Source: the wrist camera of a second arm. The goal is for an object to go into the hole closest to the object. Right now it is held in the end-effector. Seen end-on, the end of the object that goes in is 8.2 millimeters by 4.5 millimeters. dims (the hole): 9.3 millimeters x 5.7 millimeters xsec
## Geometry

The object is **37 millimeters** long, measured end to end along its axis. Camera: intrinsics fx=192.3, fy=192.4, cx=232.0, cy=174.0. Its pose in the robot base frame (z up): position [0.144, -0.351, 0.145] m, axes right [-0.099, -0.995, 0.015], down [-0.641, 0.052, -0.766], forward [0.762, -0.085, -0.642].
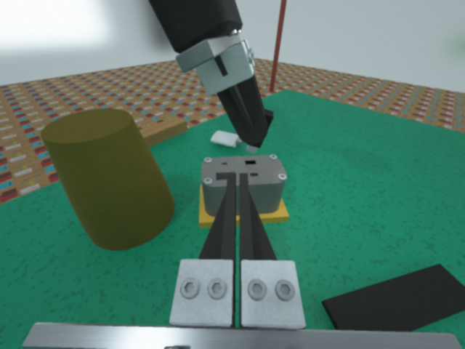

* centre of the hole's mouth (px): [250, 162]
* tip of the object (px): [251, 150]
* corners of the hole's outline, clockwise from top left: [244, 160], [255, 160], [256, 164], [245, 164]
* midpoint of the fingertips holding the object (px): [257, 137]
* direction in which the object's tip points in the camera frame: [-0.23, 0.64, 0.73]
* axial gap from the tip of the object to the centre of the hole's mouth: 11.3 mm
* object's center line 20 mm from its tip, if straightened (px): [253, 128]
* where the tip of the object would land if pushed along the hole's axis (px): [250, 161]
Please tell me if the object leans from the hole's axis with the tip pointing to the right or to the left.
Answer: left
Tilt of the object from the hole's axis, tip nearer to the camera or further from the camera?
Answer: further
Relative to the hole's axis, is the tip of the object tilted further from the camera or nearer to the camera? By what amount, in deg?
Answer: further, 7°
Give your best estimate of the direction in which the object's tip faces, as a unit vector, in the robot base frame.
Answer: [0.17, 0.20, -0.96]
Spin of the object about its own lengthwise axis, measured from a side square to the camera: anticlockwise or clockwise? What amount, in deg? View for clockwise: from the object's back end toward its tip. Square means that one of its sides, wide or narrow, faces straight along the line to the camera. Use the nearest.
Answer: Can't tell exactly from this view: probably between 15° clockwise and 28° anticlockwise. I'd look again from closer, or from another side.
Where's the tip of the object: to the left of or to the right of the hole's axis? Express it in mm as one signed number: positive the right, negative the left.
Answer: -0.4
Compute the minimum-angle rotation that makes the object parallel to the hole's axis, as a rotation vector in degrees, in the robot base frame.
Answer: [-12, 10, 0]
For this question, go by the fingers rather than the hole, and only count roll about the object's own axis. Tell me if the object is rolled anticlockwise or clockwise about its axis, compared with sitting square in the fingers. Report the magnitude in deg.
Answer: Unclear from this view: probably between 35° clockwise and 8° anticlockwise. I'd look again from closer, or from another side.
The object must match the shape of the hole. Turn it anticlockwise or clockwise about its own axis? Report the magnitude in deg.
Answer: Hard to tell from this view: somewhere between 17° clockwise and 26° anticlockwise. A closer look or another angle would help.
